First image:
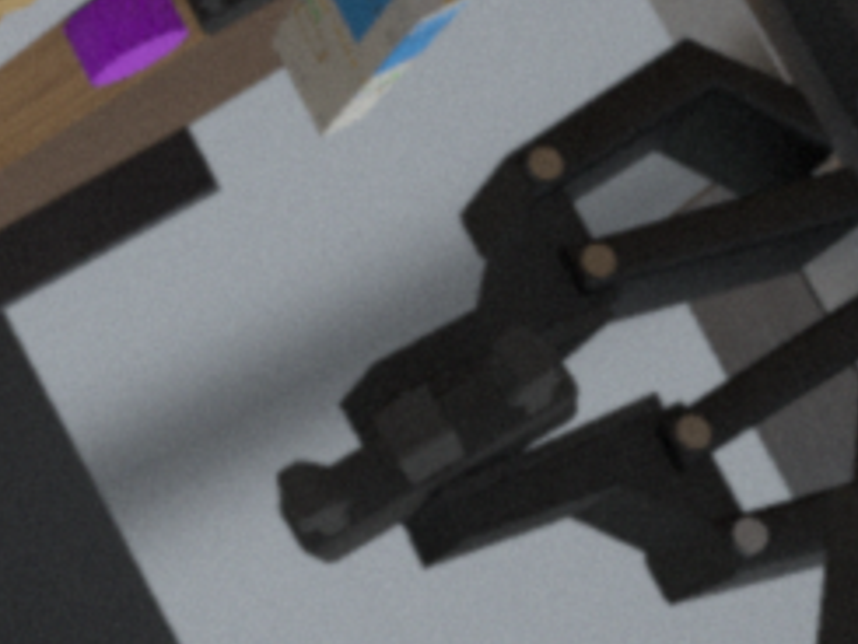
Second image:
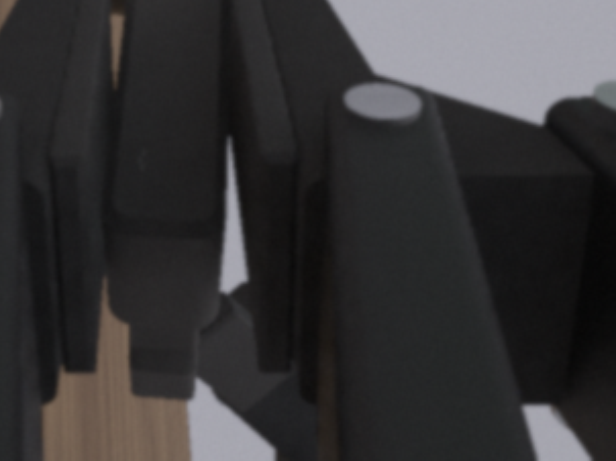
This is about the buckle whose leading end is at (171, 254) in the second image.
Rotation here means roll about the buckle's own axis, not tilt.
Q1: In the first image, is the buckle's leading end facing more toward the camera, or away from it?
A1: Toward
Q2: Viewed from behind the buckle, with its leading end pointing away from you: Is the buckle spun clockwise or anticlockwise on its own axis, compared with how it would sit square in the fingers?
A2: Clockwise
